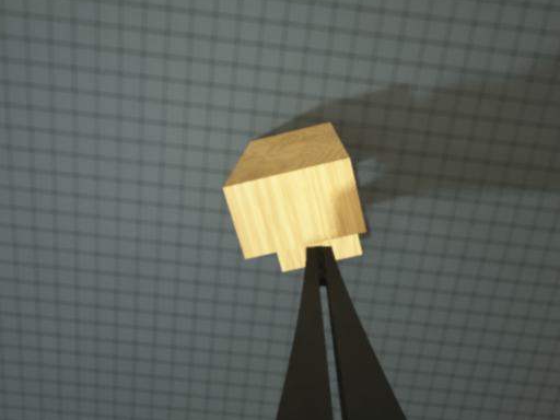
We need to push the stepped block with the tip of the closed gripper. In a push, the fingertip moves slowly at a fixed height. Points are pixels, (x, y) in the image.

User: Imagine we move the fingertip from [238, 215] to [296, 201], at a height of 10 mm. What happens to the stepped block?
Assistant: It slides, and turns counterclockwise by about 25° (seen from above).
